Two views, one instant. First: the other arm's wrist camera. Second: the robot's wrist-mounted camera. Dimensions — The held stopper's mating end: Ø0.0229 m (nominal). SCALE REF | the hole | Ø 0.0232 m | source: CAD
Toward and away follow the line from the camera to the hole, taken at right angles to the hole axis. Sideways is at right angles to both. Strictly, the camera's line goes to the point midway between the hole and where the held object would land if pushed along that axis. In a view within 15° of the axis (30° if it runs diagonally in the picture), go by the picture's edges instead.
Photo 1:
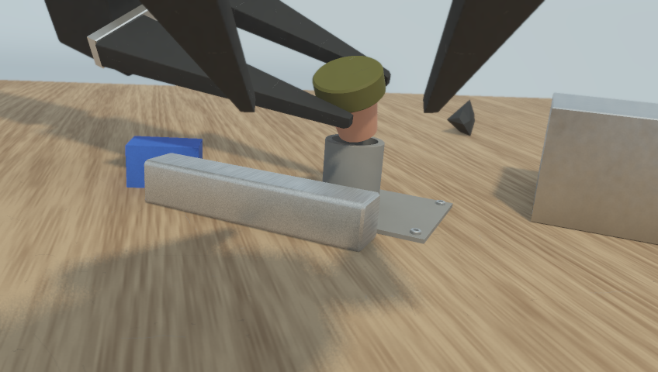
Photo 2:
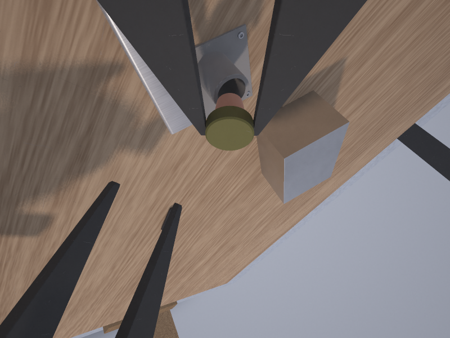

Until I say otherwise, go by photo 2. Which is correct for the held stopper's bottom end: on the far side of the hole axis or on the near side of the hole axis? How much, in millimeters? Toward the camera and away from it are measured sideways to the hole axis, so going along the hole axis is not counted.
Far side, 1 mm
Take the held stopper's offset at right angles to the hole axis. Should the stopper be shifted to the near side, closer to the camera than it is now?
Yes
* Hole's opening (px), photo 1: (355, 139)
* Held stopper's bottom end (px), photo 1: (357, 130)
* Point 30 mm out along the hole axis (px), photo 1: (360, 78)
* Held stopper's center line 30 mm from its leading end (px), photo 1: (347, 75)
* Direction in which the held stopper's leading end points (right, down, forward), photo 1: [0.18, 0.75, 0.63]
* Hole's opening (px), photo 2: (231, 92)
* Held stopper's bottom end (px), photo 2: (229, 103)
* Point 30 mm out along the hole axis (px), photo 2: (252, 118)
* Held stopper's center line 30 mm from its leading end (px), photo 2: (229, 134)
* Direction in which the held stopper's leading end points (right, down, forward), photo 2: [0.01, -0.82, 0.58]
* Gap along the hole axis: 6 mm
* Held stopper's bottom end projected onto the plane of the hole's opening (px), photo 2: (226, 99)
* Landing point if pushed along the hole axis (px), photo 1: (356, 142)
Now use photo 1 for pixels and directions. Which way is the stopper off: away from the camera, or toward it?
toward
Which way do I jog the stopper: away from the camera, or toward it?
away
